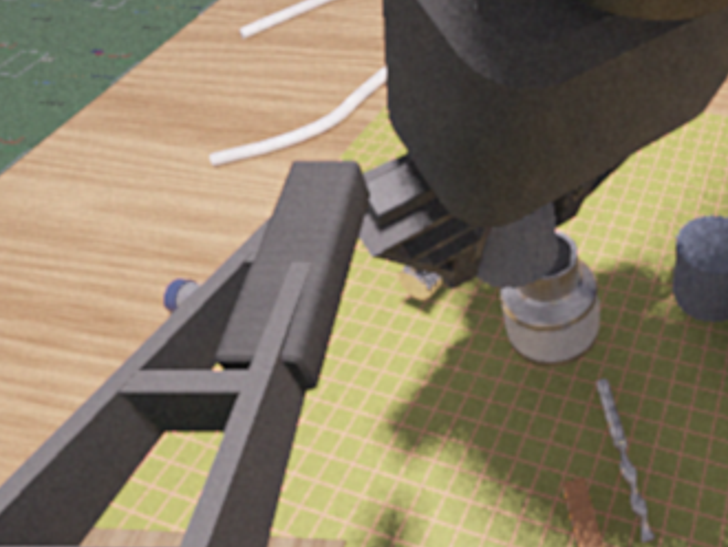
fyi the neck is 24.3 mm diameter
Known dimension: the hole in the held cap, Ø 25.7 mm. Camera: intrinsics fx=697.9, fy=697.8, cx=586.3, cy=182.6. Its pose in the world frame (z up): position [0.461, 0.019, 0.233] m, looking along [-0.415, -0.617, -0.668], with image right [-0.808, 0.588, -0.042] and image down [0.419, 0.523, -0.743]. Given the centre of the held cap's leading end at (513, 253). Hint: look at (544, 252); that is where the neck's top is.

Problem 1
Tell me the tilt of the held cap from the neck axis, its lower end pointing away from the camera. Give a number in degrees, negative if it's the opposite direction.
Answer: 0.0

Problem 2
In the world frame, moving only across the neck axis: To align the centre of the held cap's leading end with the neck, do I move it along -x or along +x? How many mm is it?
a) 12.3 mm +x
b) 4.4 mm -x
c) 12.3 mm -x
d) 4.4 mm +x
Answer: c

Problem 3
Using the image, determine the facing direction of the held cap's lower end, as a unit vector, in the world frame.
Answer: [-0.01, 0.01, -1.00]

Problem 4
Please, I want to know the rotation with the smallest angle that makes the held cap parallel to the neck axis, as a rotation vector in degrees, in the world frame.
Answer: [0, -1, 0]

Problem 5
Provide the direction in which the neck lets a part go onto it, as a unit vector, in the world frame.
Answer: [0.00, 0.00, -1.00]

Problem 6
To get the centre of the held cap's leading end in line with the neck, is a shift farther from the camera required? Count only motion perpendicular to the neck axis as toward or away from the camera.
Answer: yes

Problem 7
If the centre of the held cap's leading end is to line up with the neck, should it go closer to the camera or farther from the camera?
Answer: farther

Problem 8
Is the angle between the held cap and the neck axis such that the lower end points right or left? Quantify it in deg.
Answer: right, 0.7 deg

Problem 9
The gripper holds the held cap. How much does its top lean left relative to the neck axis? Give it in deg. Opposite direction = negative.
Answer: 0.7

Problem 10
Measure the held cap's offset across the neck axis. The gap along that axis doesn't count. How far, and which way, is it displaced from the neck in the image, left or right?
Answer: 10.9 mm left

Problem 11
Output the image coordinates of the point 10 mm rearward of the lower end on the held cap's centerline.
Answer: (510, 233)

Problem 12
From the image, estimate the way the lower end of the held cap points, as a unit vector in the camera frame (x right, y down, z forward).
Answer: [0.05, 0.74, 0.67]

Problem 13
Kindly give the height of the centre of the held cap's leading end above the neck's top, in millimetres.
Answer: 7.7 mm

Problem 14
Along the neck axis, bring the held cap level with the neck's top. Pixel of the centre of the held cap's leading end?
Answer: (516, 268)
